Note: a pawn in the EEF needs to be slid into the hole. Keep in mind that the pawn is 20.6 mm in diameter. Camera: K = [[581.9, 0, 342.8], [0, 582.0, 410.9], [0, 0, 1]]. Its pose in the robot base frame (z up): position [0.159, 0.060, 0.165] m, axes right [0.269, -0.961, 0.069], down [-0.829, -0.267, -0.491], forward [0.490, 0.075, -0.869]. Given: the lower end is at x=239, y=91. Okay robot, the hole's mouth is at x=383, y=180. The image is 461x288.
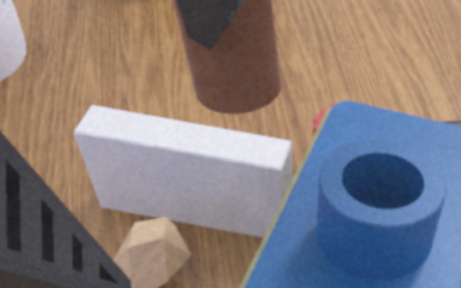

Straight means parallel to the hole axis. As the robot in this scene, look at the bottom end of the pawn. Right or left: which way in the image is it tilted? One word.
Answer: right
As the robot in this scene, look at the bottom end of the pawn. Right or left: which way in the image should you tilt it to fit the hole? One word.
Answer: left
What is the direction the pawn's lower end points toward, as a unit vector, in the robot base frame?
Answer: [-0.03, -0.11, -0.99]
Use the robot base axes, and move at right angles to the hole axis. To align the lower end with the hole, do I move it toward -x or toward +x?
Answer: -x
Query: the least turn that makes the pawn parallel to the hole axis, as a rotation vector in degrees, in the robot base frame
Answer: [6, -2, 0]
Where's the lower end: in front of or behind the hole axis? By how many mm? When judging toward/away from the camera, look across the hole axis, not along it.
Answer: 12 mm behind
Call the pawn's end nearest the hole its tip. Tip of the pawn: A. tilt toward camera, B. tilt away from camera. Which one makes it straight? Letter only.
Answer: B
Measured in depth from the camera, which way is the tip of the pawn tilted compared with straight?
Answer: Toward the camera
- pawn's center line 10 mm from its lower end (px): x=231, y=46
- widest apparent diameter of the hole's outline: 83 px
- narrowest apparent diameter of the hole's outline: 56 px
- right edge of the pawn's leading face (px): x=279, y=89
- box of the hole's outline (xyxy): [341, 152, 424, 209]
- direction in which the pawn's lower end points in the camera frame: [0.03, 0.54, 0.84]
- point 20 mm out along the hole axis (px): x=394, y=105
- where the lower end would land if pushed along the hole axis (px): x=243, y=140
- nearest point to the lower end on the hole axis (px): x=390, y=132
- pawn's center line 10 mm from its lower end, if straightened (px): x=235, y=48
